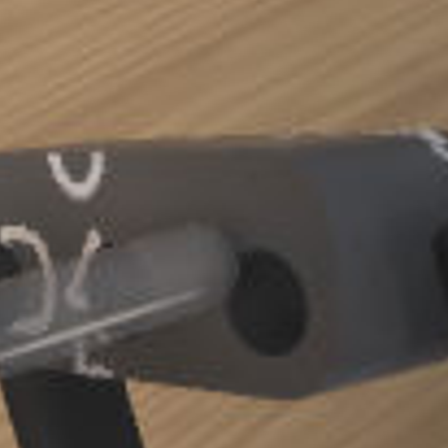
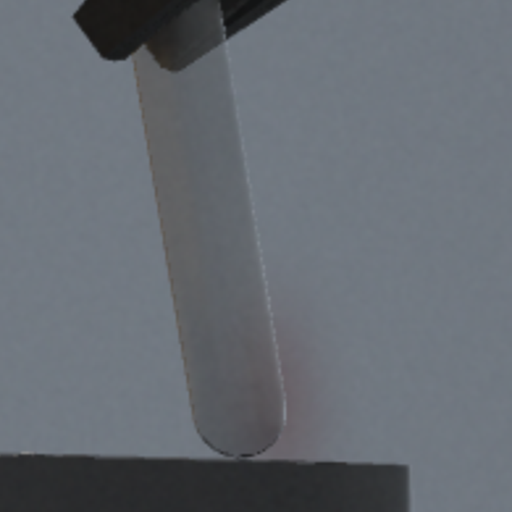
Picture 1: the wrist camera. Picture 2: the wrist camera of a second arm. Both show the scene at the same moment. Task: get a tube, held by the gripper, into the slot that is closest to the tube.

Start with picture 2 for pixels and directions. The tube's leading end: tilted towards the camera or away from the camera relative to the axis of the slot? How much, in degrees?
10.2 deg away
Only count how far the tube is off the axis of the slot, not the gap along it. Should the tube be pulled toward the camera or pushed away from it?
pulled
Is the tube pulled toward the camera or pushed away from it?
pushed
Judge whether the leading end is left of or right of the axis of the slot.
Left
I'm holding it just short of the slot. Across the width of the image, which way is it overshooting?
To the left.
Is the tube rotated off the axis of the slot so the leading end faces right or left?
Right
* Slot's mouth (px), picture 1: [264, 302]
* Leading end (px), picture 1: [228, 256]
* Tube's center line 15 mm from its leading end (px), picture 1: [103, 296]
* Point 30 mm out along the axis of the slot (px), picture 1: [32, 349]
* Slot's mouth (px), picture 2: [298, 461]
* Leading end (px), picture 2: [246, 456]
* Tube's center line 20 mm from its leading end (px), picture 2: [209, 231]
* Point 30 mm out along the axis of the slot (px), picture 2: [299, 114]
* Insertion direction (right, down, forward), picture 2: [-0.03, 0.99, -0.11]
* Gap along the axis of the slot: 0 mm
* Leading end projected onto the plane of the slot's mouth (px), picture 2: [246, 459]
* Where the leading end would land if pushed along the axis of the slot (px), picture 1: [231, 255]
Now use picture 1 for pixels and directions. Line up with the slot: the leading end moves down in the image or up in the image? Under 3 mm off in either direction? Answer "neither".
Down
